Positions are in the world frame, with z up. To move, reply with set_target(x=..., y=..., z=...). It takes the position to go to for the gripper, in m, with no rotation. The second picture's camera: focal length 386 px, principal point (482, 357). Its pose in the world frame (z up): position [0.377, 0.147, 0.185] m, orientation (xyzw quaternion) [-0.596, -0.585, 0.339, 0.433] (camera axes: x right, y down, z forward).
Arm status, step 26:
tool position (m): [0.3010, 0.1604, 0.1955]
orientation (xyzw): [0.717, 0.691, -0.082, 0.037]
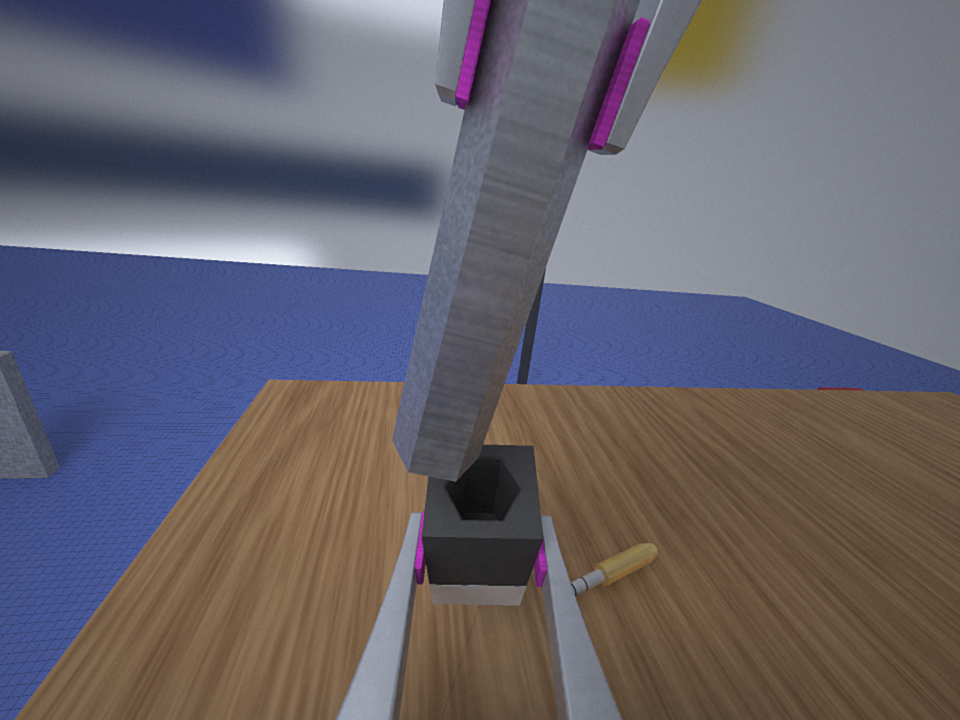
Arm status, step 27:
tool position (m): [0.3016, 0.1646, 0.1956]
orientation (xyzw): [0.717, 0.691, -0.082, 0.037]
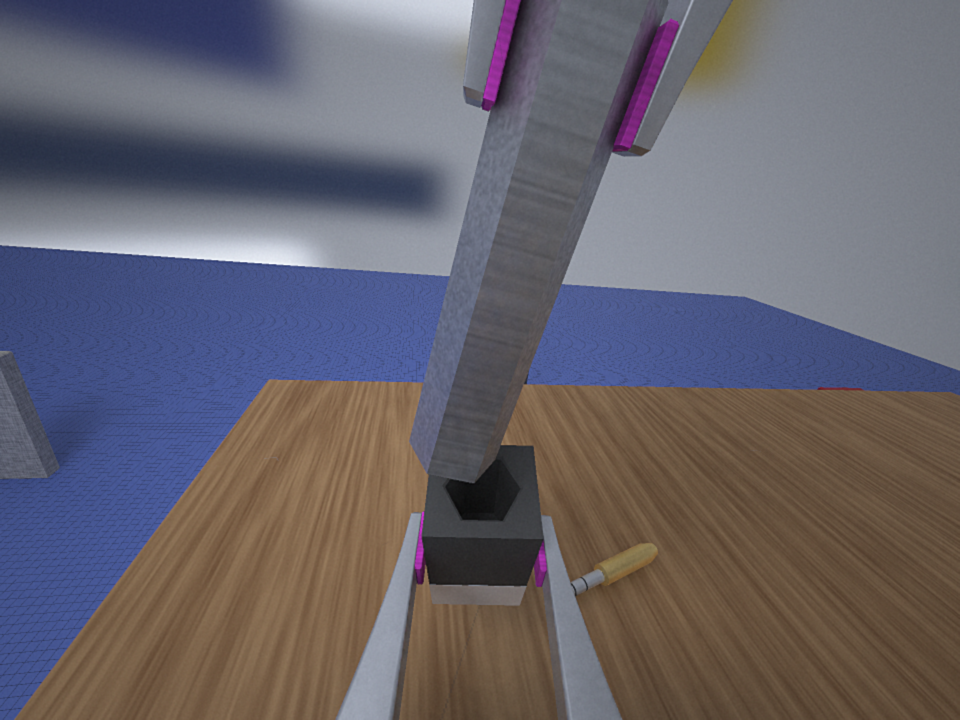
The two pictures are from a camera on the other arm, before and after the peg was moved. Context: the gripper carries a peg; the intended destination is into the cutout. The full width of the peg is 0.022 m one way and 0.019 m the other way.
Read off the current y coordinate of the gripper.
0.1646
